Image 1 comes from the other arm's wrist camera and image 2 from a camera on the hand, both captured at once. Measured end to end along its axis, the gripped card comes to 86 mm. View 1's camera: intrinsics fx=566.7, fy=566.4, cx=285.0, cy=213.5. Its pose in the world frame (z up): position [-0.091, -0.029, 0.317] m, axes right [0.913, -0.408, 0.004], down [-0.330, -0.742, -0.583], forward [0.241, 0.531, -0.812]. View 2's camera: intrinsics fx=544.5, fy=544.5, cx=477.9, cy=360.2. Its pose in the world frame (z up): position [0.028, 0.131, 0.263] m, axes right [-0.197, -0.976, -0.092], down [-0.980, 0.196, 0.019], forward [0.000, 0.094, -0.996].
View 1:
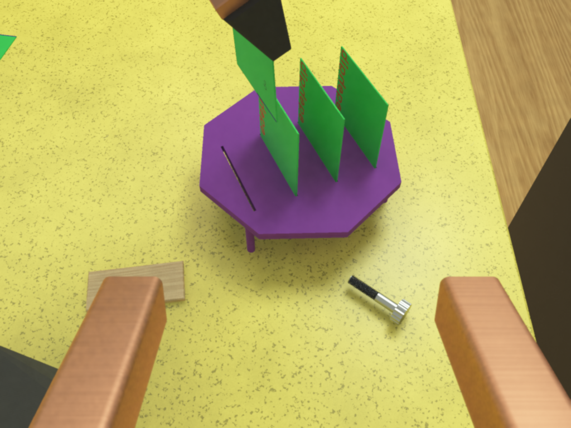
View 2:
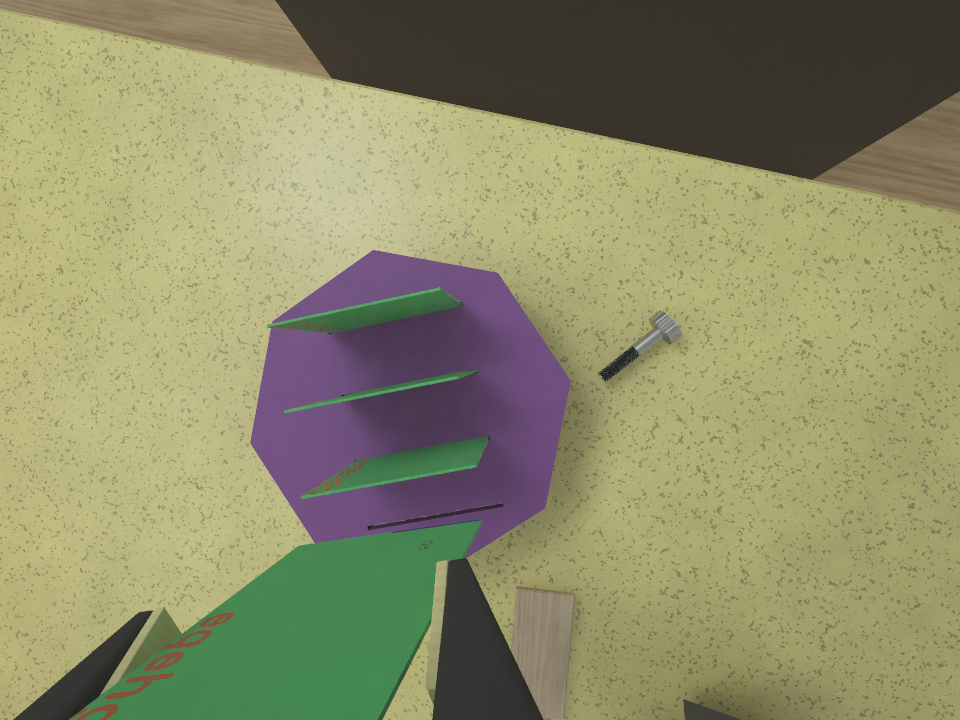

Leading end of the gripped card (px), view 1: [256, 91]
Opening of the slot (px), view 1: [237, 177]
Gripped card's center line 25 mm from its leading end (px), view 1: [252, 49]
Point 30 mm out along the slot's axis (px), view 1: [234, 142]
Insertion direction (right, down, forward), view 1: [0.00, 0.58, 0.81]
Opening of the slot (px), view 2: [434, 516]
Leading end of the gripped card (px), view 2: [387, 534]
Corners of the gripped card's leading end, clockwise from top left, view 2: [303, 544], [476, 519], [477, 522], [304, 547]
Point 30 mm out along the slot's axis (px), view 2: [419, 543]
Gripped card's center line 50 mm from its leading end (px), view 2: [295, 630]
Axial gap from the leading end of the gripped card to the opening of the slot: 63 mm
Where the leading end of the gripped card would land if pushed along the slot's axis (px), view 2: [429, 480]
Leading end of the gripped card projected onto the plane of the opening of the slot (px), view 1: [260, 170]
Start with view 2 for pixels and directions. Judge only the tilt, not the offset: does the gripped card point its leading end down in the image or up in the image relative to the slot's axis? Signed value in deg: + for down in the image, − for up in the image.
-2
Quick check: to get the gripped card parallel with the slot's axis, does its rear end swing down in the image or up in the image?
Up
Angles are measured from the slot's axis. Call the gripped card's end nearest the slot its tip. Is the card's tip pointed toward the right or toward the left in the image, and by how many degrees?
Toward the right, 5°
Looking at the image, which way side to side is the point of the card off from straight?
Right
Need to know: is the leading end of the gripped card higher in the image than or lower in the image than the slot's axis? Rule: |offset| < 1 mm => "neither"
Higher
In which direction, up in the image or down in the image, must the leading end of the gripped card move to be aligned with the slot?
Down
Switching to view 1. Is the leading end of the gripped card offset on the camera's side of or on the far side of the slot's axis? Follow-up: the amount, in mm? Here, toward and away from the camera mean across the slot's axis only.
Far side, 4 mm
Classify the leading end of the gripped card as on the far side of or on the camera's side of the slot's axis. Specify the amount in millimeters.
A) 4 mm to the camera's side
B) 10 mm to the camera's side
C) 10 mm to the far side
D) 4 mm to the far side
D
